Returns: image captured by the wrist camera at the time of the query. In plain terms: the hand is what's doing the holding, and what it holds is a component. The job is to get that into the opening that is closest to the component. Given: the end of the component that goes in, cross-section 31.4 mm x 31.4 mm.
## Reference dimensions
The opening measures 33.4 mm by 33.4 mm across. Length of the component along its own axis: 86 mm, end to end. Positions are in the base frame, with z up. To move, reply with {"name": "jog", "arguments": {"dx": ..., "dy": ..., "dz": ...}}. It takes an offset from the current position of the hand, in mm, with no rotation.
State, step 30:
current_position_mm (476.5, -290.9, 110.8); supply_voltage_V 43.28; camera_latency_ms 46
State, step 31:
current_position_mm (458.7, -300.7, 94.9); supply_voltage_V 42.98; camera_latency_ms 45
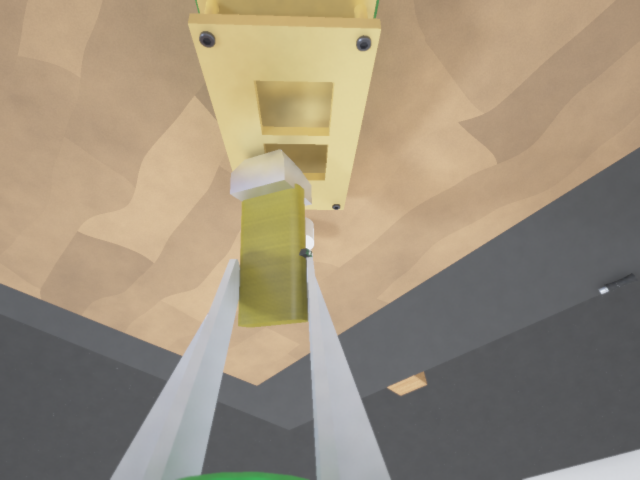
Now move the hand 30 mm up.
{"name": "jog", "arguments": {"dx": 0.0, "dy": 0.0, "dz": 30.0}}

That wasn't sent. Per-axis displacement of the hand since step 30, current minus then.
(-17.8, -9.8, -15.9)
